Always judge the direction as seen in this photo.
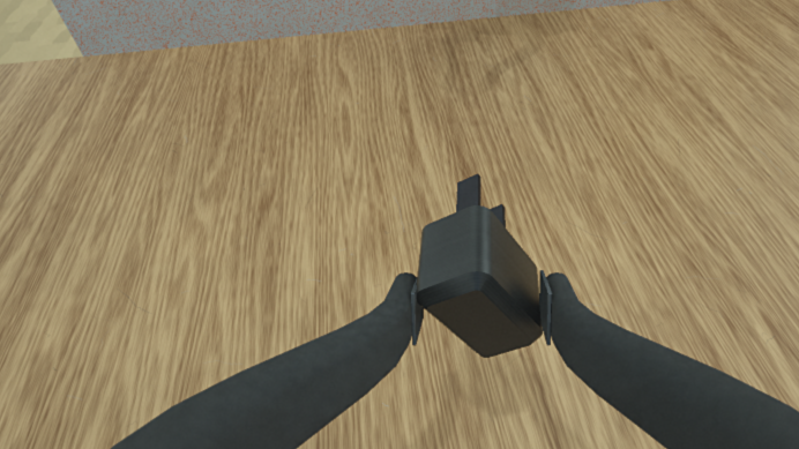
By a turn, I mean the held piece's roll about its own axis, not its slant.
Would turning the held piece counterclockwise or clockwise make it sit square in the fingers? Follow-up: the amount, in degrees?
30.6° clockwise
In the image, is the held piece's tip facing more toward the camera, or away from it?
away
